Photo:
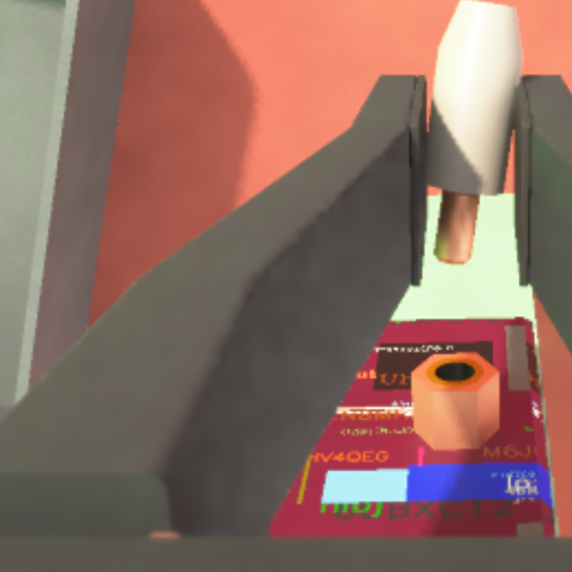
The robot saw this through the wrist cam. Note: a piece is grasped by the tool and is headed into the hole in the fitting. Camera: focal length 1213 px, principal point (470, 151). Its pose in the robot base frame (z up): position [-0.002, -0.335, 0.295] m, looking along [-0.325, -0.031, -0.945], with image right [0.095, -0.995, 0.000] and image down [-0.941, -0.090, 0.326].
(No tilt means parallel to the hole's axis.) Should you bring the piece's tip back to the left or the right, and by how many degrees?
The right, 10°
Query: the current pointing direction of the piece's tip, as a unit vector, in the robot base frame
[-0.97, 0.05, 0.22]
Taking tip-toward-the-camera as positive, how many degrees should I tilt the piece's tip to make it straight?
-12 degrees
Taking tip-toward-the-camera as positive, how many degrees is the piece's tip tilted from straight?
12 degrees
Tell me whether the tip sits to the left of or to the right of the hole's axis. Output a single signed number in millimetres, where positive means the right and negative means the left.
0.0
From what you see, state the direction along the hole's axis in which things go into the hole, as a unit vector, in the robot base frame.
[-0.99, -0.12, 0.00]
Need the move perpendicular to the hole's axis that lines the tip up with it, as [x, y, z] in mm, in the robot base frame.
[0.0, 0.0, -0.3]
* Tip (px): (451, 261)
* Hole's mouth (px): (454, 372)
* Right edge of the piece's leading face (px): (464, 263)
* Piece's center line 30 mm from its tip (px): (481, 54)
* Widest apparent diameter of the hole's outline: 40 px
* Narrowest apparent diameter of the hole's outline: 20 px
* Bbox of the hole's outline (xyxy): [434, 362, 474, 382]
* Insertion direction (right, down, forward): [0.02, 0.94, 0.33]
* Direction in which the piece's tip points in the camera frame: [-0.14, 0.98, 0.11]
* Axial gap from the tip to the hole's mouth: 18.0 mm
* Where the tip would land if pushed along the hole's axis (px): (455, 372)
